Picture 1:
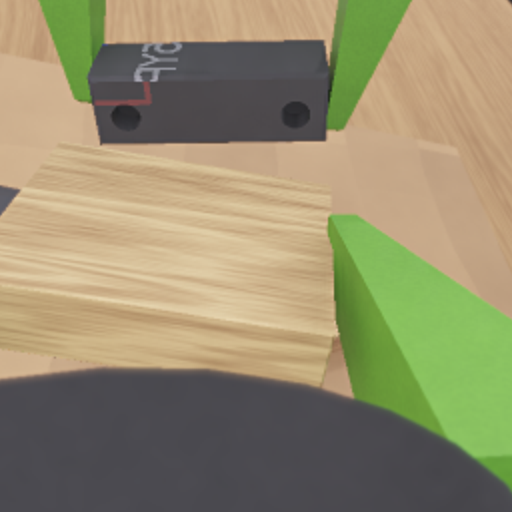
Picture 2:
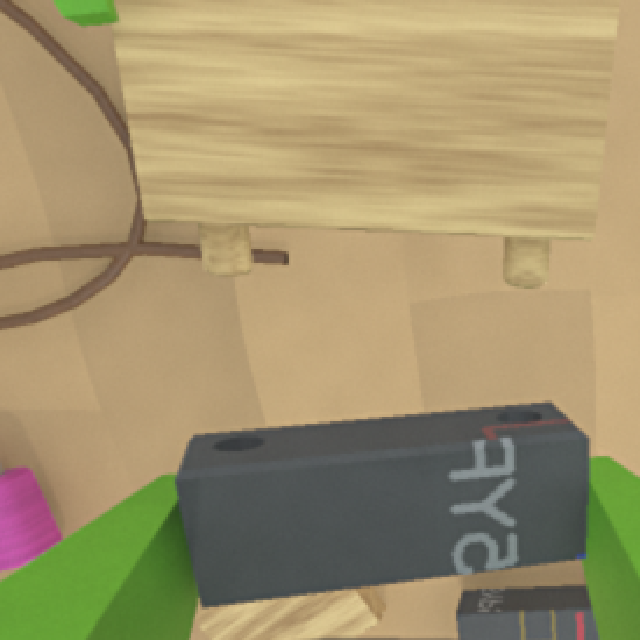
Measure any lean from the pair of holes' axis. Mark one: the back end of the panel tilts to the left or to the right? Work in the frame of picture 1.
left
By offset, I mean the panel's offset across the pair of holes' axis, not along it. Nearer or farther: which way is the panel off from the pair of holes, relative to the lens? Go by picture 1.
Farther
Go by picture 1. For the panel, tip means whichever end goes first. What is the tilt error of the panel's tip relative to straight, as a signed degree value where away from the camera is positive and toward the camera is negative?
+7.6°
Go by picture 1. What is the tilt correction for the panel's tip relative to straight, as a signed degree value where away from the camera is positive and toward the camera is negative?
-7.6°
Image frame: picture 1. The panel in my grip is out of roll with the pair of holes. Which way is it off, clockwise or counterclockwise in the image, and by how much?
Clockwise, by 9.4°.
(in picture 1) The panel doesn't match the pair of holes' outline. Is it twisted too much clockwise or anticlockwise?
clockwise
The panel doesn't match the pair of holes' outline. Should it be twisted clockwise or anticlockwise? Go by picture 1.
anticlockwise
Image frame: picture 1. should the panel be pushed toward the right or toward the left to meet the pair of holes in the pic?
toward the right
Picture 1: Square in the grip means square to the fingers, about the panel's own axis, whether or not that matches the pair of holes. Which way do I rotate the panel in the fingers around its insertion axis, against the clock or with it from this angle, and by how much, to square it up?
Against the clock, 7.4°
